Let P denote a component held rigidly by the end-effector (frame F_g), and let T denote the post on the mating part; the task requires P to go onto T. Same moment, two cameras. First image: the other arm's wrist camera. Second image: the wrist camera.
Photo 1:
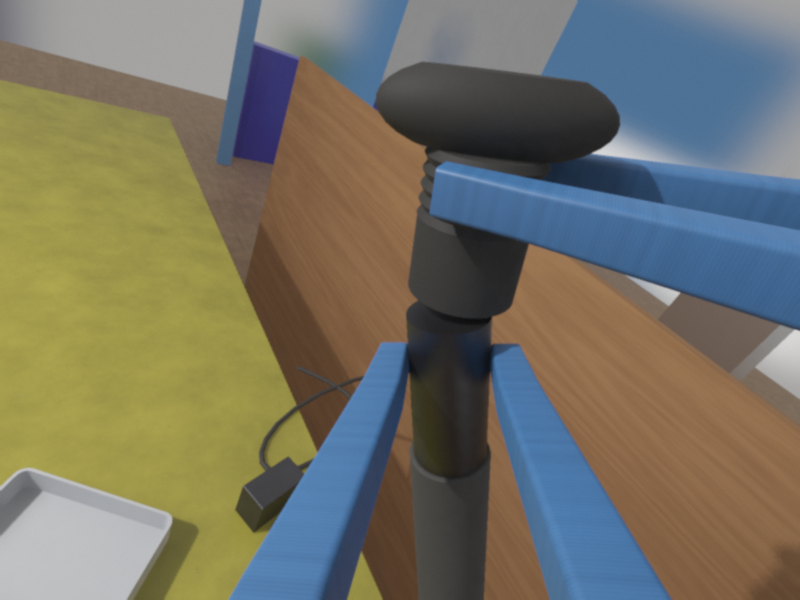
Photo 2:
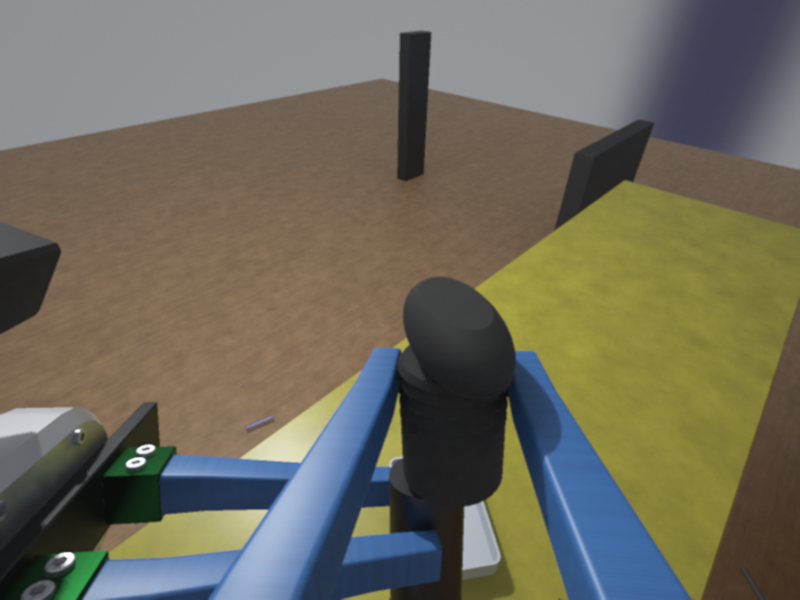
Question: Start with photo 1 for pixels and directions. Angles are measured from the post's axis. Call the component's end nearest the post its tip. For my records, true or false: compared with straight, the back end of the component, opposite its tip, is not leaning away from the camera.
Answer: True
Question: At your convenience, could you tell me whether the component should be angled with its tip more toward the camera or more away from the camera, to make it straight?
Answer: Toward
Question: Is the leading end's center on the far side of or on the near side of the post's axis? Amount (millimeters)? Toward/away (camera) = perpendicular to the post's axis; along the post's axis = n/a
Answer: Far side, 7.2 mm
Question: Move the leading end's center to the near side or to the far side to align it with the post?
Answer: Near side
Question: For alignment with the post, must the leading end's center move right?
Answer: No
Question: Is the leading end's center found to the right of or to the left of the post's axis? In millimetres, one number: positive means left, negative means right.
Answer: -3.1
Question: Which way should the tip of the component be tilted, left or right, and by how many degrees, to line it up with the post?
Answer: Right, 9.7 degrees
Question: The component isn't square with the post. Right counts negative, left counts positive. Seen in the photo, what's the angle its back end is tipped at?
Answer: -9.7°
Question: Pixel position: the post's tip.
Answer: [448, 312]
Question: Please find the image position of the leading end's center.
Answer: [460, 289]
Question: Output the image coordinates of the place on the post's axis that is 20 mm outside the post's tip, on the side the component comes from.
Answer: [448, 243]
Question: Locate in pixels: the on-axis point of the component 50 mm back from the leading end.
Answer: [498, 100]
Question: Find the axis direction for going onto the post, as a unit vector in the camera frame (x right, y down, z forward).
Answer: [0.06, 0.90, 0.44]
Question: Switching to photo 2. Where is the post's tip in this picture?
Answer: [427, 474]
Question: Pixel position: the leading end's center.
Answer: [452, 467]
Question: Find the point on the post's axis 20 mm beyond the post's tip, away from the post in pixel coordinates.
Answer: [427, 415]
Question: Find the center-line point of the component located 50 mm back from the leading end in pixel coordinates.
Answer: [453, 319]
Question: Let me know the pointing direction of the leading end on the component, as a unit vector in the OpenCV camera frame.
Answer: [0.04, 0.93, 0.38]
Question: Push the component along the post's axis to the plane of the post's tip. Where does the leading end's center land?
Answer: [452, 478]
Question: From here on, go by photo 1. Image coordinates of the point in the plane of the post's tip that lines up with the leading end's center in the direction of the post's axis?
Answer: [460, 301]
